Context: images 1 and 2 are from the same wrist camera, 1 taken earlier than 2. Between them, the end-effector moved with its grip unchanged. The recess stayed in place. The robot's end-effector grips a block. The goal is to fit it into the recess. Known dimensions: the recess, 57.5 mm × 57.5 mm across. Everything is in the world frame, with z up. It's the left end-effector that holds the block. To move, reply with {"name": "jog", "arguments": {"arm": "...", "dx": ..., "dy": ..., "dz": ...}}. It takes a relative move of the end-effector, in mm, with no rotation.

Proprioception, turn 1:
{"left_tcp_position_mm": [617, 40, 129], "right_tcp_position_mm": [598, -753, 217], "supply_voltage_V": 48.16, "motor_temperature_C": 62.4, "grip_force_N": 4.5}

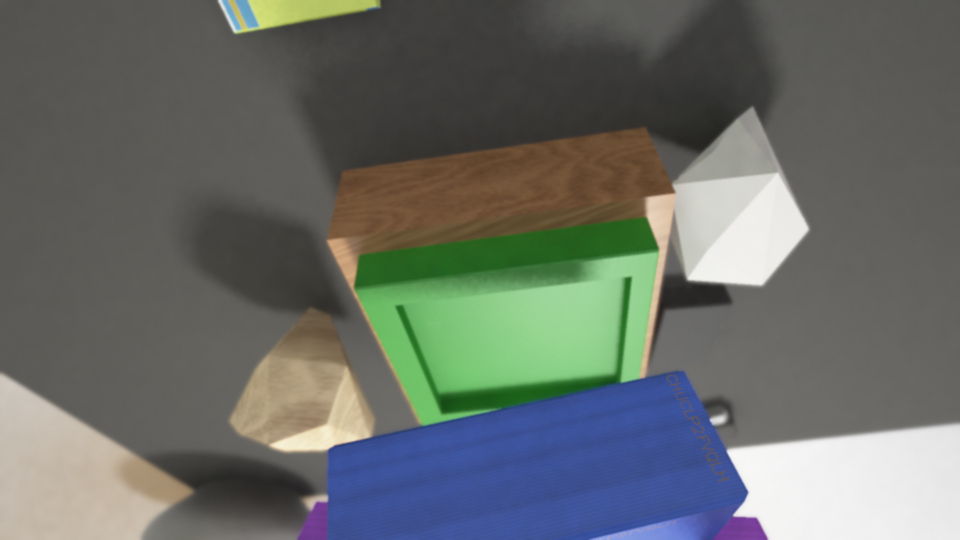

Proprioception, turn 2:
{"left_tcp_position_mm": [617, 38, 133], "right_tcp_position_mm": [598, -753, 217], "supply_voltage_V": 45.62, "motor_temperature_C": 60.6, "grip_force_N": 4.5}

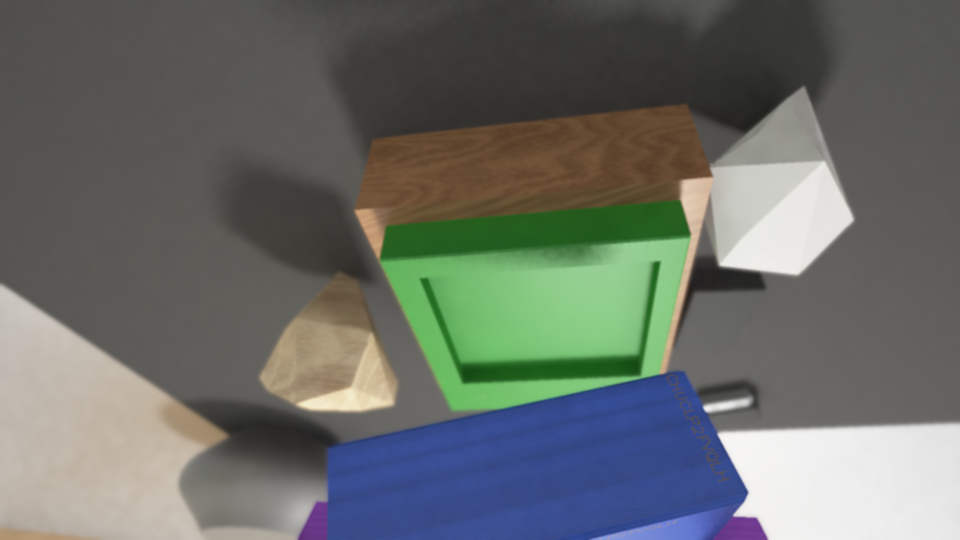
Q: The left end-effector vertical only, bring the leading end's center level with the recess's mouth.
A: {"name": "jog", "arguments": {"arm": "left", "dx": 0, "dy": 0, "dz": -46}}

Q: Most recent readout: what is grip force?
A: 4.5 N

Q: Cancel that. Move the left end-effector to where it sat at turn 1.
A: {"name": "jog", "arguments": {"arm": "left", "dx": 0, "dy": 2, "dz": -4}}
